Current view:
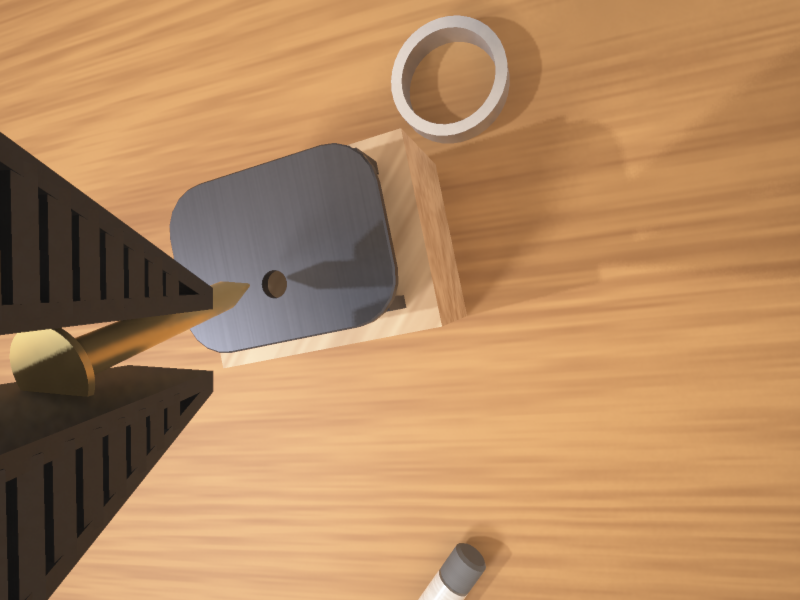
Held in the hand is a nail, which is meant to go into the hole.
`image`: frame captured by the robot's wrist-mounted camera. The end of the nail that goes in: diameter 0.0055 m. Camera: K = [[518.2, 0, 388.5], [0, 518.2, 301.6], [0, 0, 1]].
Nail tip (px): (248, 285)
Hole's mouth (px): (274, 284)
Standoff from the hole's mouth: 6.1 mm
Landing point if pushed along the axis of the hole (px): (264, 285)
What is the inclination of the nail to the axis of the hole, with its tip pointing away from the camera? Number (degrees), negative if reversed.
-0.2
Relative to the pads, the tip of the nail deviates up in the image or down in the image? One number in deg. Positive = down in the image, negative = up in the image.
-13.2
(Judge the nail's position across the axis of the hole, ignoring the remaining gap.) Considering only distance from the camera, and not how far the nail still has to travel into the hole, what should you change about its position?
Move it closer to the camera
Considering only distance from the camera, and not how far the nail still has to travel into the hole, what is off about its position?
It is too far from the camera
